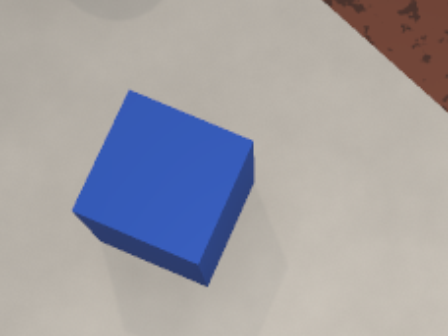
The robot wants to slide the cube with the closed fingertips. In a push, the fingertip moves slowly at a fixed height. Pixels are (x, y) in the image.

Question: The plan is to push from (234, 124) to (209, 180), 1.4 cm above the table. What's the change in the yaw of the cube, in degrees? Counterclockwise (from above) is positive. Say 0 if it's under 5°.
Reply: -24
